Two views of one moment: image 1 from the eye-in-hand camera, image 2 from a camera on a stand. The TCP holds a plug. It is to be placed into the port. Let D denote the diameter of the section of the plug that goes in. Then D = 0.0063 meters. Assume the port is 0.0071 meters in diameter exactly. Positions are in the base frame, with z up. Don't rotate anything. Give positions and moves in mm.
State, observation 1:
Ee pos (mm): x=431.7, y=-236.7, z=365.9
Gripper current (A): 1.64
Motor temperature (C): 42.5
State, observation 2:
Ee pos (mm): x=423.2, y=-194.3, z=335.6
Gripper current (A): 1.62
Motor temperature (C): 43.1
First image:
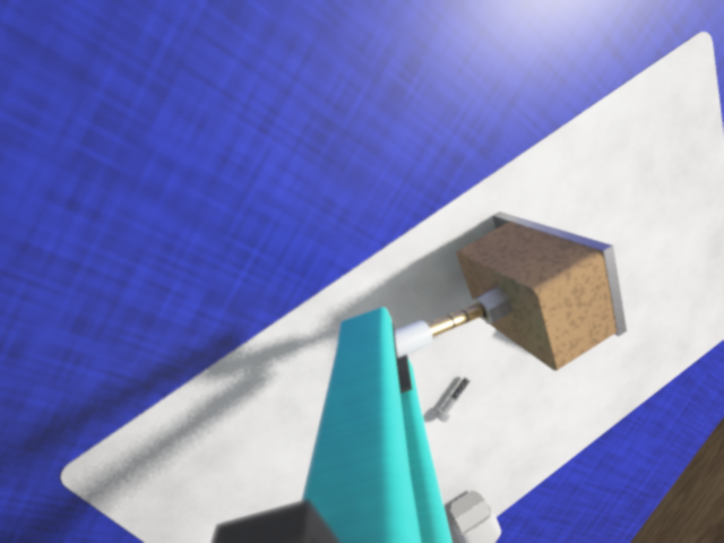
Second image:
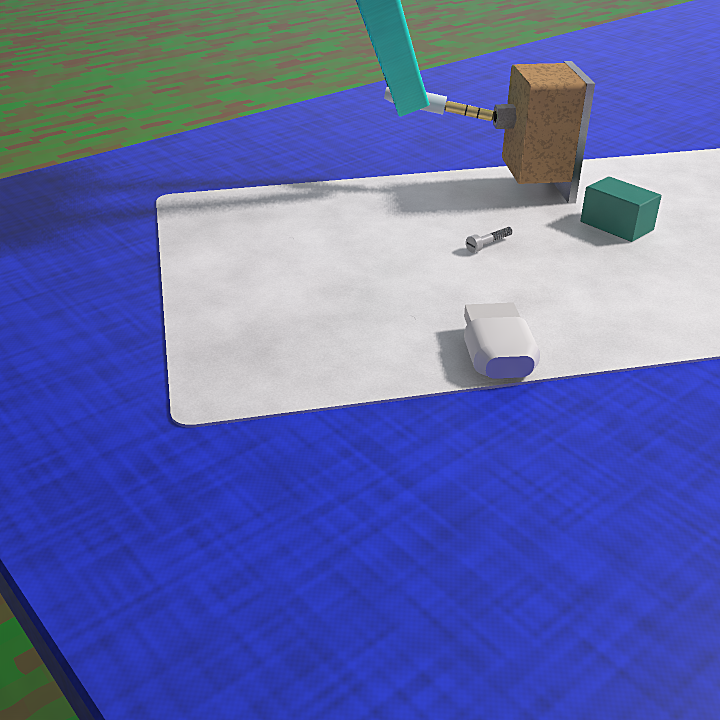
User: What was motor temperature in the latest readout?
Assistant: 43.1 C
